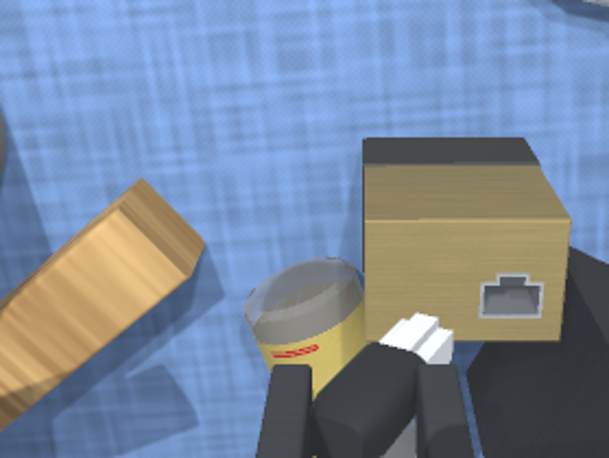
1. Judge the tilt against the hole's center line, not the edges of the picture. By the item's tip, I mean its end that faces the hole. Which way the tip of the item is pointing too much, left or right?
It points too much to the right.

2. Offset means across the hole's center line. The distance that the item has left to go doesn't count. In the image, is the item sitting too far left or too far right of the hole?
Left

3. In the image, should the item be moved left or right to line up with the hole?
Right
